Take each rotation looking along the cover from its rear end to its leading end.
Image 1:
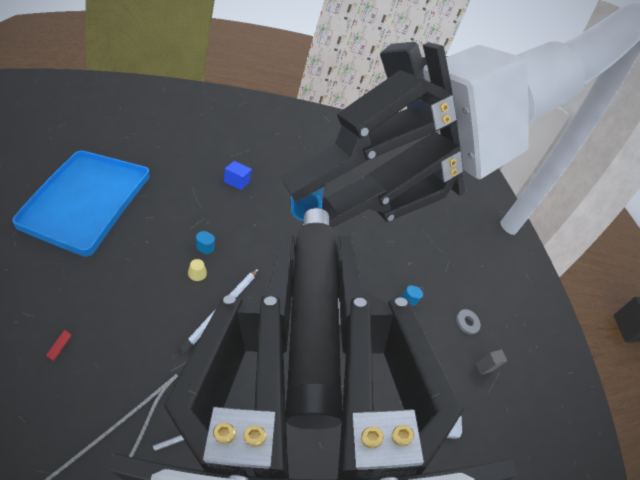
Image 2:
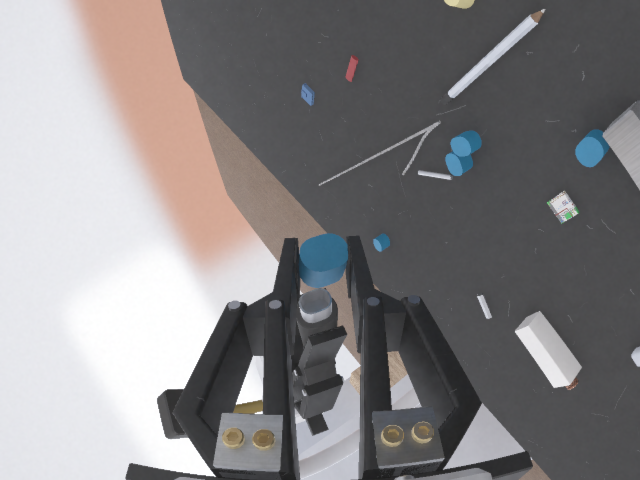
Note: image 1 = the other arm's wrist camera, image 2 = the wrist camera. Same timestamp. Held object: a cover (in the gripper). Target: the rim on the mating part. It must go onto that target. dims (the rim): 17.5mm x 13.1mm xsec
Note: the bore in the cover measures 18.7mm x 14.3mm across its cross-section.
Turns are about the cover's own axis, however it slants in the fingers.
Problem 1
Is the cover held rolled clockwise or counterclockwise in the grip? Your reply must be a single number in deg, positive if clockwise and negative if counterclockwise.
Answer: -21
